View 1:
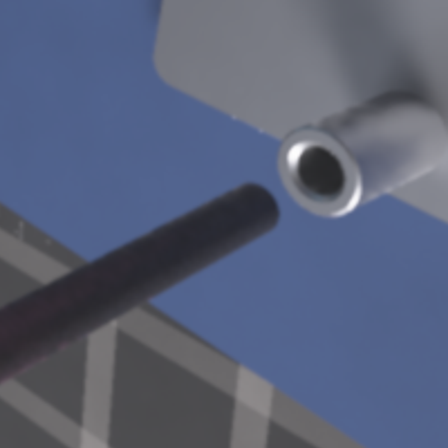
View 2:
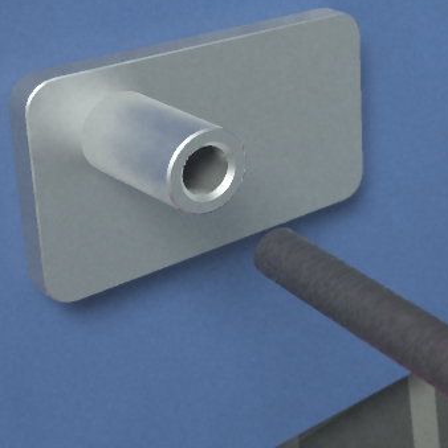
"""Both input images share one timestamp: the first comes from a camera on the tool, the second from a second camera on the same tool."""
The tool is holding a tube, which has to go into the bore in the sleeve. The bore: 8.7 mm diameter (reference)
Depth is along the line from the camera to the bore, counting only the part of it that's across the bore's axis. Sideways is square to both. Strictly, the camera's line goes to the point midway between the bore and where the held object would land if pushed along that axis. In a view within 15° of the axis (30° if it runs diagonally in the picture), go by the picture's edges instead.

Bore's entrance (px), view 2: (208, 171)
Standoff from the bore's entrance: 2.49 cm
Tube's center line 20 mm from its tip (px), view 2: (355, 301)
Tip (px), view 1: (255, 207)
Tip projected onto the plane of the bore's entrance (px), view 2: (181, 204)
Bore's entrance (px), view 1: (316, 172)
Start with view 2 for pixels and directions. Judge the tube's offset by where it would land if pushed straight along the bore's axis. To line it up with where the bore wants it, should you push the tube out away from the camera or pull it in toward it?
Push out
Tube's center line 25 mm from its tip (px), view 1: (155, 262)
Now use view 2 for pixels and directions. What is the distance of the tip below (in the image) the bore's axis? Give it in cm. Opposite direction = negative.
+0.67
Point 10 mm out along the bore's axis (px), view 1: (279, 188)
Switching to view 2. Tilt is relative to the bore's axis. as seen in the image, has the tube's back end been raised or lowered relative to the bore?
it's been lowered.
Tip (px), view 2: (276, 251)
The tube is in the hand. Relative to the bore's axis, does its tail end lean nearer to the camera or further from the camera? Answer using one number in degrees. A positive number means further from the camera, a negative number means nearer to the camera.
-2
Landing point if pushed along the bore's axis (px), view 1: (351, 164)
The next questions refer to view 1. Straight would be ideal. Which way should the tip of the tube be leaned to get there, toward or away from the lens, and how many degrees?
Toward the lens, 4°
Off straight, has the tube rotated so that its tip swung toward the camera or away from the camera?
Away from the camera
